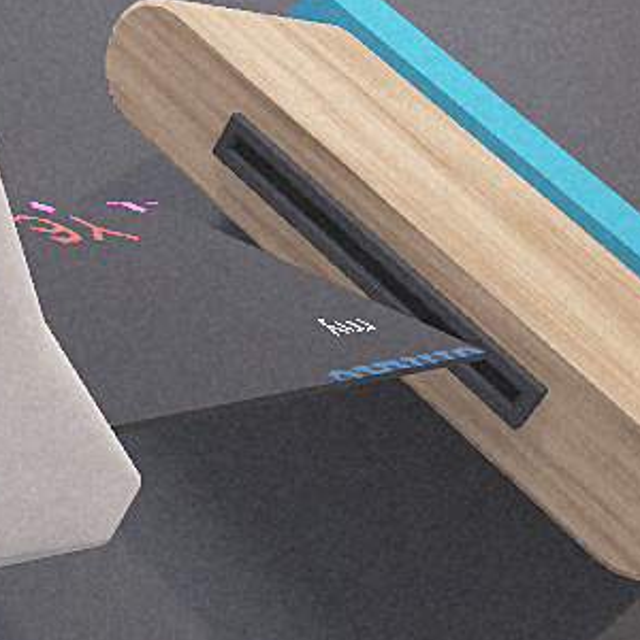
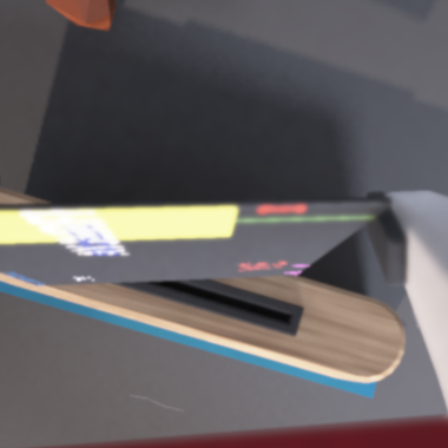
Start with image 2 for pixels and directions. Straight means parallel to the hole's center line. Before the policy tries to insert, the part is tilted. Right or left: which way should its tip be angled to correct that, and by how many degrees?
Right, 4 degrees
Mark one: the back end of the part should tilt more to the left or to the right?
left
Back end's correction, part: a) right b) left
b
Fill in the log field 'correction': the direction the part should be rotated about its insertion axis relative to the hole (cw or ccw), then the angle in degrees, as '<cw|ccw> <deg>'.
cw 19
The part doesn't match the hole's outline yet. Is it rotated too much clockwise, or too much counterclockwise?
It's rotated too much counterclockwise.
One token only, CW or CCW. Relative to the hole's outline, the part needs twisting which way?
CW
